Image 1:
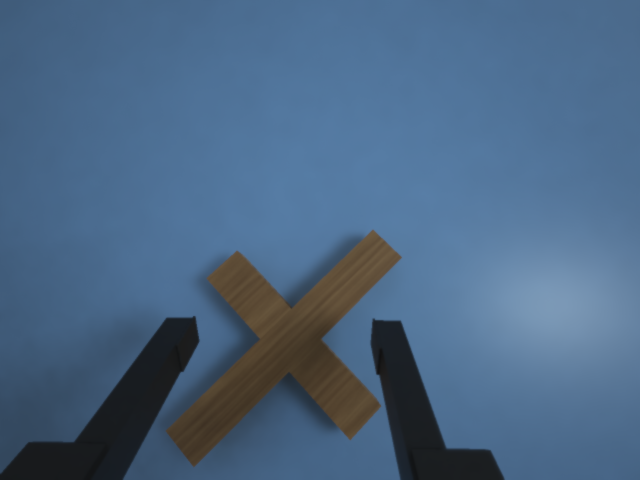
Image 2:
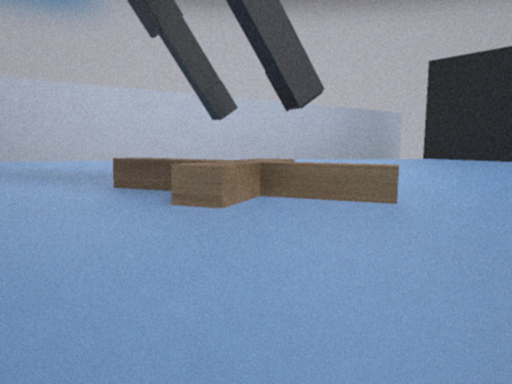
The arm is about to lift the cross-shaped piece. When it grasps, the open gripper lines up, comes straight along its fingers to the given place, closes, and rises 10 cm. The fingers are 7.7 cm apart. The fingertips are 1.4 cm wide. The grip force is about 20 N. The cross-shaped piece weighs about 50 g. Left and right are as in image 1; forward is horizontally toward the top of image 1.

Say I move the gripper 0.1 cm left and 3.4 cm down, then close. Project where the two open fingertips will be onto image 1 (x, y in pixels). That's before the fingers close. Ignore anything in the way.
(219, 326) and (360, 328)

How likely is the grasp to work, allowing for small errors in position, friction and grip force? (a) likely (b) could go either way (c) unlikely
a

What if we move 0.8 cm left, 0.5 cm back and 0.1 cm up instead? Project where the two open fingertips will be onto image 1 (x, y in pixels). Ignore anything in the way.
(177, 339) and (352, 342)

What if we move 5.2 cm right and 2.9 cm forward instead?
(315, 263) and (482, 265)

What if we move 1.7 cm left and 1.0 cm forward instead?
(161, 305) and (332, 307)

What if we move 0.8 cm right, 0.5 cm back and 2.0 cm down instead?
(228, 337) and (382, 339)
